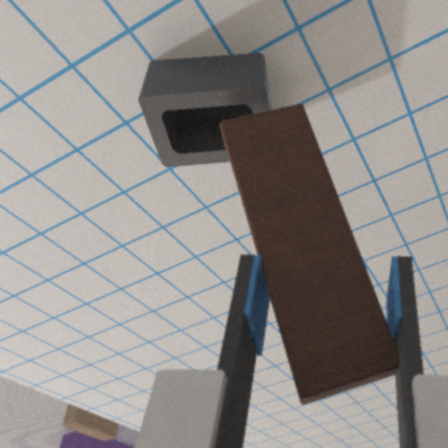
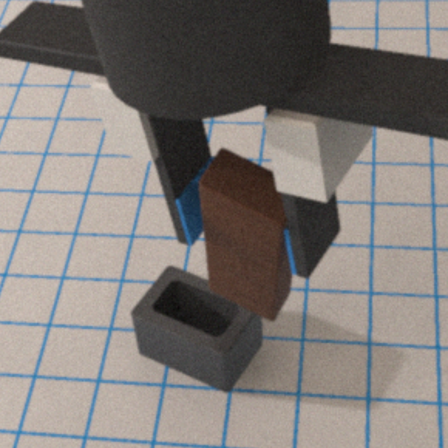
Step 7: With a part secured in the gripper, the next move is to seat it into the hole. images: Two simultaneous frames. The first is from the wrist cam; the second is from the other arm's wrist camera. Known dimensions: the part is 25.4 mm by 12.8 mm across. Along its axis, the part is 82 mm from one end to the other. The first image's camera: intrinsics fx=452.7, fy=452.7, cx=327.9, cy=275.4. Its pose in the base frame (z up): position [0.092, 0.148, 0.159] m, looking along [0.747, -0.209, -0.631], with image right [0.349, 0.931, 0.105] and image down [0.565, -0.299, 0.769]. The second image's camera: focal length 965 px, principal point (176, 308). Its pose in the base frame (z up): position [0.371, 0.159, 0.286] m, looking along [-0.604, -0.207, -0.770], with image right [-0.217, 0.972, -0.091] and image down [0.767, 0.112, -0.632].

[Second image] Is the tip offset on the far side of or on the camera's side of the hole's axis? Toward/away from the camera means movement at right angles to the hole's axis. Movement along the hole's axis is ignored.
Camera's side
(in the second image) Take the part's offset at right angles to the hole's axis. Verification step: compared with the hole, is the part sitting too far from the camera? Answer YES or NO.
NO
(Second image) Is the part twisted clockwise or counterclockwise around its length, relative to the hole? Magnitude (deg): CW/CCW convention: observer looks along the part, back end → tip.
0.0°
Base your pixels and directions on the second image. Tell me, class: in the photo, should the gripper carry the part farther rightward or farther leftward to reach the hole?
It should carry it farther leftward.
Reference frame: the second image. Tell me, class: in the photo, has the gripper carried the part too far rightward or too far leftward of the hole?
It has carried it too far rightward.
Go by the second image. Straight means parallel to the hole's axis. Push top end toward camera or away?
away
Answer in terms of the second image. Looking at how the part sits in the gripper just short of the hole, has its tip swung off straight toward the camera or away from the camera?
Its tip has swung 20.8° away from the camera.
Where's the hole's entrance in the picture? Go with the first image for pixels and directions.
(211, 130)
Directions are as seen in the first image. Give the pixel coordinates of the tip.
(263, 125)
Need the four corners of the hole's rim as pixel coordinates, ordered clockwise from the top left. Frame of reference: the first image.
(158, 110), (251, 103), (258, 147), (173, 154)
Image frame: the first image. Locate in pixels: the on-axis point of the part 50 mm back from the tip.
(312, 270)
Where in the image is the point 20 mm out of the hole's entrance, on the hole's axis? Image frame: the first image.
(207, 167)
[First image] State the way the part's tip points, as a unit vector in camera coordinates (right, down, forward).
[-0.31, -0.88, 0.35]
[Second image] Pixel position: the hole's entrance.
(195, 307)
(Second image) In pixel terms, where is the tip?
(249, 290)
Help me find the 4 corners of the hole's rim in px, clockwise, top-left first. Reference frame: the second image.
(173, 277), (242, 306), (219, 339), (149, 308)
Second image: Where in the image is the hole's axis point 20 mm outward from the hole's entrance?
(191, 270)
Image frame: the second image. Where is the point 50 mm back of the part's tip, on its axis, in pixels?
(250, 233)
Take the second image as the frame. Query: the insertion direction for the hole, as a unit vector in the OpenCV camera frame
[0.09, 0.63, 0.77]
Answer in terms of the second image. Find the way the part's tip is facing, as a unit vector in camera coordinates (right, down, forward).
[0.07, 0.32, 0.95]
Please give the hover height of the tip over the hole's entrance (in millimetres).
12 mm
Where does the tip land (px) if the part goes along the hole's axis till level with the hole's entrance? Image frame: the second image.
(250, 312)
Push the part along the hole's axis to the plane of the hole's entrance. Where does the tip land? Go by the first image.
(262, 105)
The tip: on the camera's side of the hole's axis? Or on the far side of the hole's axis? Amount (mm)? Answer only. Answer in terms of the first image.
Camera's side, 11 mm
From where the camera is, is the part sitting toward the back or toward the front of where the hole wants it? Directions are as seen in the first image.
front
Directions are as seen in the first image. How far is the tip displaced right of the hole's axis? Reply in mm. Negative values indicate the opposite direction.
16
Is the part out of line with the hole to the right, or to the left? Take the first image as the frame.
right
